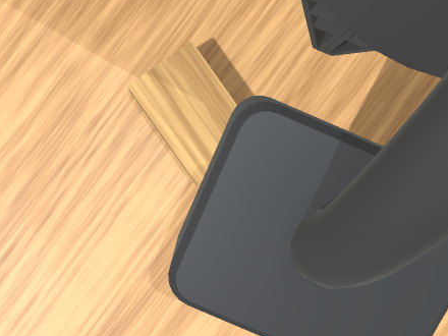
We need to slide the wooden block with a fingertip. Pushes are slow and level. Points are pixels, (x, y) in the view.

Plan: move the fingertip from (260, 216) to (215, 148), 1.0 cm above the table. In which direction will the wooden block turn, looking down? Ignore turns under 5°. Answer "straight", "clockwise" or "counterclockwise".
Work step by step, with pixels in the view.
In the view, it goes mostly up.
The center of mass is at (194, 115).
The push's line passes through the center of mass.
Pushing up, through the center of mass, slides it with almost no turn.
Answer: straight
